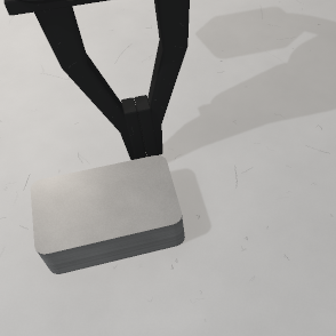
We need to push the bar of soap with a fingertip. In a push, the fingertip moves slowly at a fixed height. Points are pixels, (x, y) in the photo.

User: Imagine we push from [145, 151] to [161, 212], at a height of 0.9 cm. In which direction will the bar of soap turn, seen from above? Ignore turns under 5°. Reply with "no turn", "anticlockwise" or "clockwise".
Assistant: clockwise

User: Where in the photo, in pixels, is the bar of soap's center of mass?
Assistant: [109, 212]

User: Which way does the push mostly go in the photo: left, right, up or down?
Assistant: down
